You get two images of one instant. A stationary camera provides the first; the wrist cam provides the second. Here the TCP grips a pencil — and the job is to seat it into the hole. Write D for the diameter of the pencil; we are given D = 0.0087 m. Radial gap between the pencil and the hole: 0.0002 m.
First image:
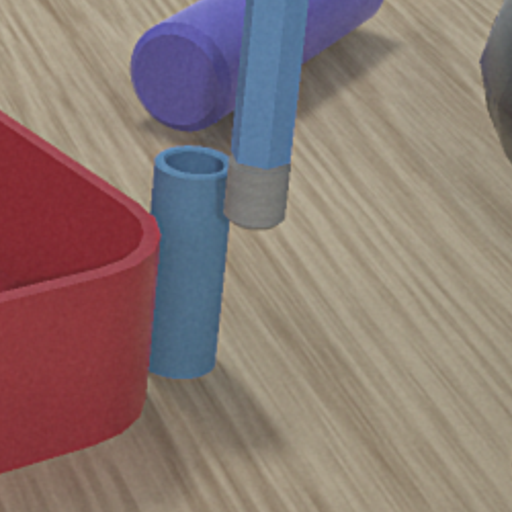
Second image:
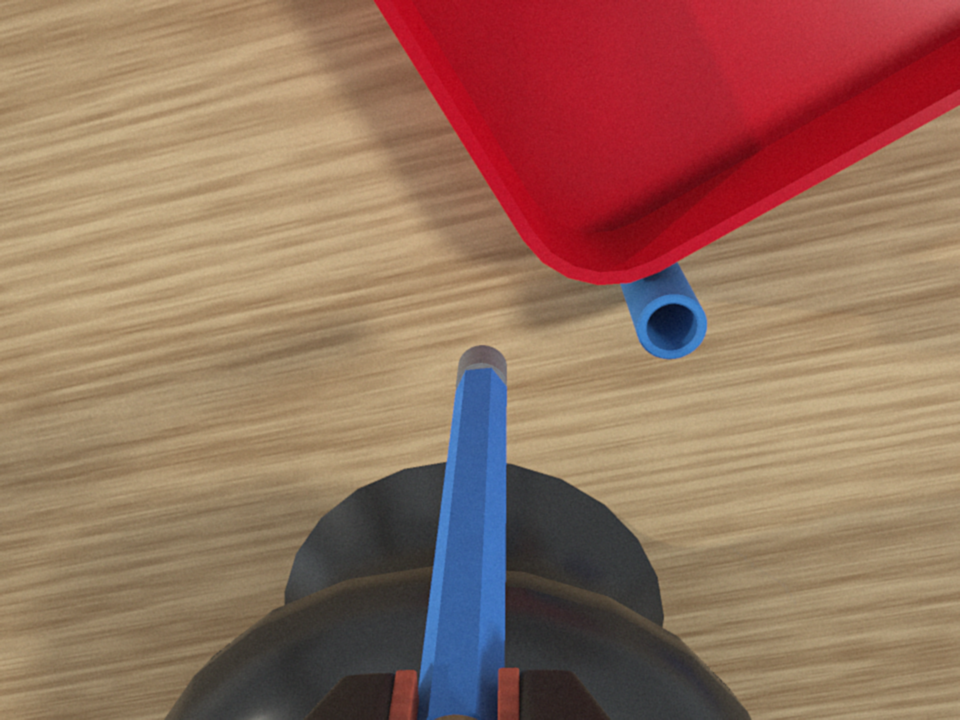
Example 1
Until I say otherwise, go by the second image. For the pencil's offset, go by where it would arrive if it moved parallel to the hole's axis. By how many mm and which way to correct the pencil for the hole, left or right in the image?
34 mm right
